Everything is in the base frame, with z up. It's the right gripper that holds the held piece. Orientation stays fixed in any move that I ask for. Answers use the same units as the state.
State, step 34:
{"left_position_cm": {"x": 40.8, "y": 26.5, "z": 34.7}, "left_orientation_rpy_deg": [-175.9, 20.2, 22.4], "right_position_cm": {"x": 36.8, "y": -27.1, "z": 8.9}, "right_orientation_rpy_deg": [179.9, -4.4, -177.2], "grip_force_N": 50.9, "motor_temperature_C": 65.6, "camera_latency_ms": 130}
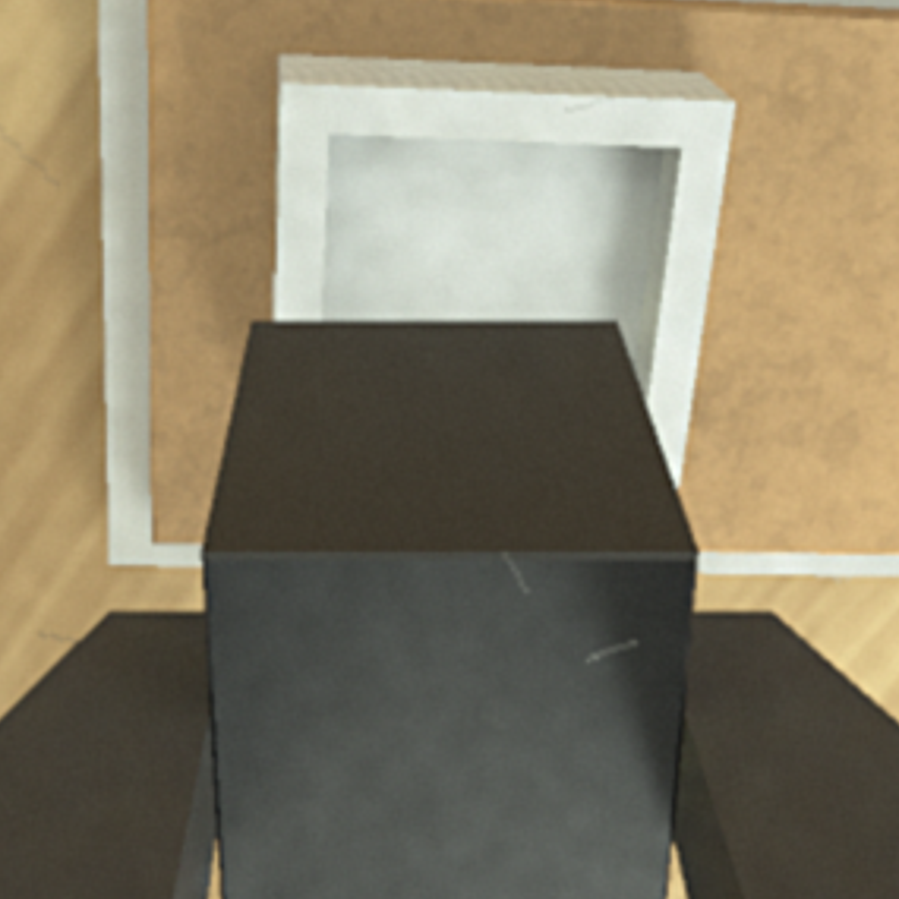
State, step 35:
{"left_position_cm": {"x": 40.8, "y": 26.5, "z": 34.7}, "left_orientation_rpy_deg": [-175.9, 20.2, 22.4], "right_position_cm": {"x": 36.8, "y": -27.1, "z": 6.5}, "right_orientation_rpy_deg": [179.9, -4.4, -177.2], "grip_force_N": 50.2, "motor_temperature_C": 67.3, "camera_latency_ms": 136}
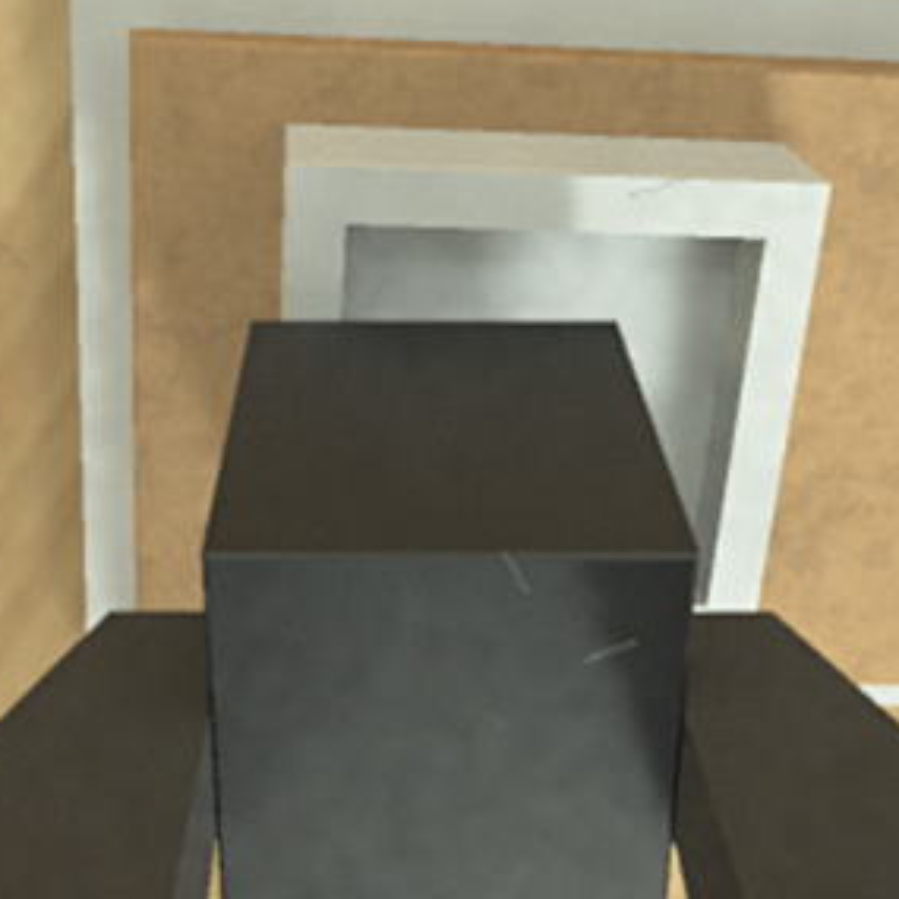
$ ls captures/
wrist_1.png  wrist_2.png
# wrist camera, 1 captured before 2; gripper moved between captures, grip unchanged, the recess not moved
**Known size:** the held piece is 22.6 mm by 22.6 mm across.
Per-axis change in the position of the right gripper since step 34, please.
{"x": 0.0, "y": 0.0, "z": -2.4}
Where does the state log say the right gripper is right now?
{"x": 36.8, "y": -27.1, "z": 6.5}
